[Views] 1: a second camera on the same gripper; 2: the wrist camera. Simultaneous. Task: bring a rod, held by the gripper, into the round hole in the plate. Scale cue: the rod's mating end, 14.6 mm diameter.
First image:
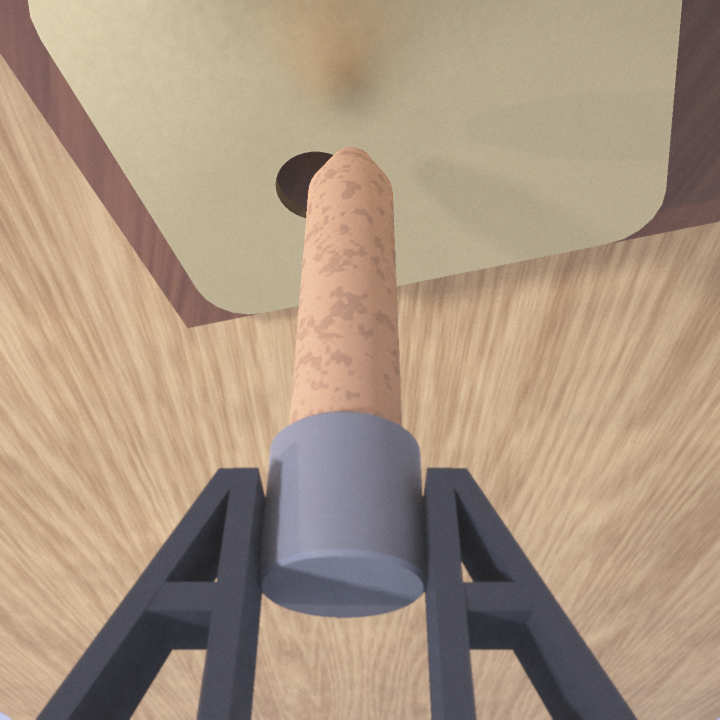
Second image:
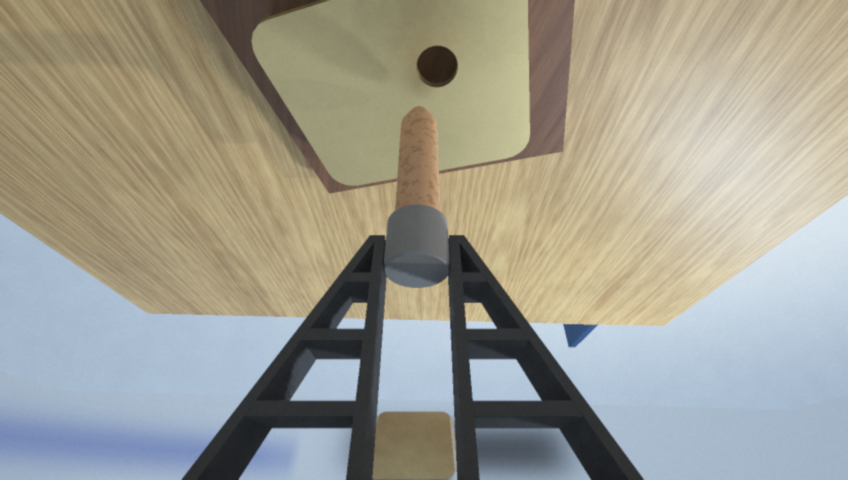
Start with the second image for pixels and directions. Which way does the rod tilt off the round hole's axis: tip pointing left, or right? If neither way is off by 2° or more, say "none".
none

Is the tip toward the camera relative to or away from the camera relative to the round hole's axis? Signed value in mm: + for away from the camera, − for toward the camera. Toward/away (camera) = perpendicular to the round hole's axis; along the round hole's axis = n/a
13.9

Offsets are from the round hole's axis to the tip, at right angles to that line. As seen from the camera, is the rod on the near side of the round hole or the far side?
far
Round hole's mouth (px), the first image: (317, 187)
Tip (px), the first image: (351, 164)
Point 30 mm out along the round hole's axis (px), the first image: (313, 290)
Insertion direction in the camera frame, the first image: [-0.02, -0.77, 0.64]
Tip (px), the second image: (419, 114)
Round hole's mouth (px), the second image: (437, 67)
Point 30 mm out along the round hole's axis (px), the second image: (437, 108)
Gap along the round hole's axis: 11.9 mm
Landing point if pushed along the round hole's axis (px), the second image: (419, 98)
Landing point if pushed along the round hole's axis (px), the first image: (350, 127)
